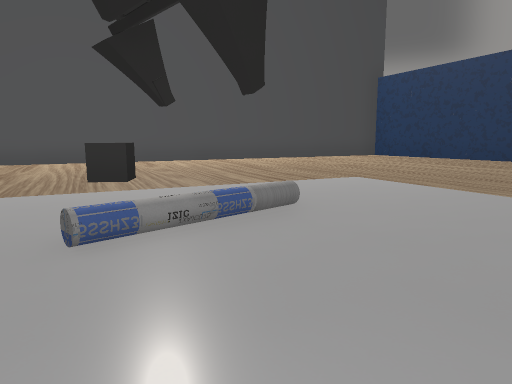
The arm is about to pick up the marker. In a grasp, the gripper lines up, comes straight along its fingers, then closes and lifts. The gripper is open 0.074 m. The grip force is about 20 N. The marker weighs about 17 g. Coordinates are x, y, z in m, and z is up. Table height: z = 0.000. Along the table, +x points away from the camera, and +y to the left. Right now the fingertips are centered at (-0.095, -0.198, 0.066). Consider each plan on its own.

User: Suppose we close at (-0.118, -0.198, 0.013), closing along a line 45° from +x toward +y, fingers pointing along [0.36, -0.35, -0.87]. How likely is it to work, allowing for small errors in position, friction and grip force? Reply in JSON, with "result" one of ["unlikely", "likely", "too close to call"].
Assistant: {"result": "too close to call"}

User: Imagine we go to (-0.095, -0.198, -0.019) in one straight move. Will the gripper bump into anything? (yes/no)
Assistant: yes

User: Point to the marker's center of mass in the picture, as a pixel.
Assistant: (207, 205)

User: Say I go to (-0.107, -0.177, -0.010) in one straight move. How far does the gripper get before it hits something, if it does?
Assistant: About 0.068 m

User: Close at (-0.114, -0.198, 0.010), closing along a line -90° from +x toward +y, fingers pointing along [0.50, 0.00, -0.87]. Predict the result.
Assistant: It slips out of the fingers as they lift.

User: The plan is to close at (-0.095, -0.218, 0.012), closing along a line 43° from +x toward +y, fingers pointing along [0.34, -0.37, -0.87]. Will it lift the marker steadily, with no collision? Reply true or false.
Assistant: true

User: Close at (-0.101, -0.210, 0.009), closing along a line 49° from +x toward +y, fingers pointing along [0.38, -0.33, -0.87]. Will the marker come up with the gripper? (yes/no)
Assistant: yes

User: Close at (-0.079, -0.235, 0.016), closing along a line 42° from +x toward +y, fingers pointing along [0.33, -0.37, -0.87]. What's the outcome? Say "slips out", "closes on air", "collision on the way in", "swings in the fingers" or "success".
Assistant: slips out

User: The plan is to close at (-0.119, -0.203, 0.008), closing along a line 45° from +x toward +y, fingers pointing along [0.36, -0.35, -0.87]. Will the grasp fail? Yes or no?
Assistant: No

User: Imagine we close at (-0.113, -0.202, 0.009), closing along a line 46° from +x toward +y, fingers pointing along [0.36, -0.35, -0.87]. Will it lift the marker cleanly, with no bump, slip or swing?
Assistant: Yes

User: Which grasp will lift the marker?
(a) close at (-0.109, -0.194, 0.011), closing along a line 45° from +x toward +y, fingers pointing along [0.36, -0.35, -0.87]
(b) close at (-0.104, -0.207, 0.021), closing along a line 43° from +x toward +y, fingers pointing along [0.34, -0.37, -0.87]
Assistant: (a)

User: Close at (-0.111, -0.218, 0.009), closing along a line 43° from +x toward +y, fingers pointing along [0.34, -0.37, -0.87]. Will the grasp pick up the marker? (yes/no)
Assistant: yes
